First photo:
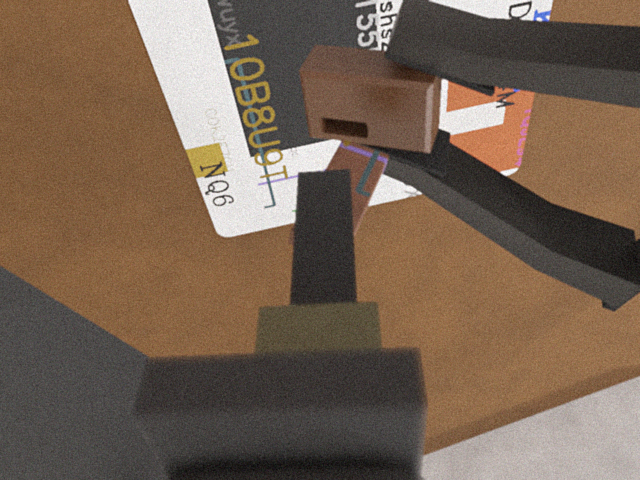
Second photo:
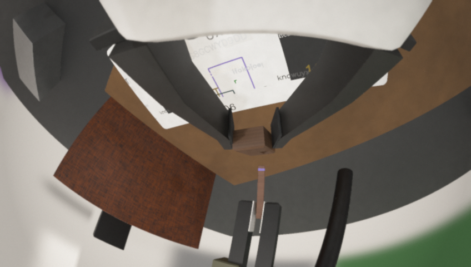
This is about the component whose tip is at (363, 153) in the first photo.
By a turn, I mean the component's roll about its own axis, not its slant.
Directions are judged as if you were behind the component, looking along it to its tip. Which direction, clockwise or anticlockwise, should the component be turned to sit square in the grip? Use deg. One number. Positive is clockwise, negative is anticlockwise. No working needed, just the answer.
-14
